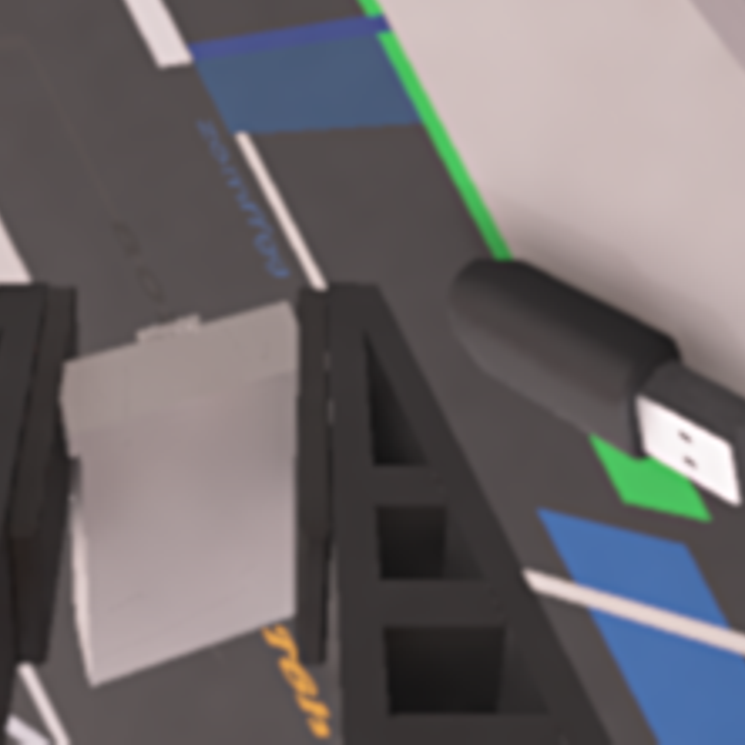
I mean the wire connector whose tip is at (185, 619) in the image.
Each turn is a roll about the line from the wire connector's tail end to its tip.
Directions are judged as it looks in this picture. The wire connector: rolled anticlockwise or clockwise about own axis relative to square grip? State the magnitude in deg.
19 degrees anticlockwise
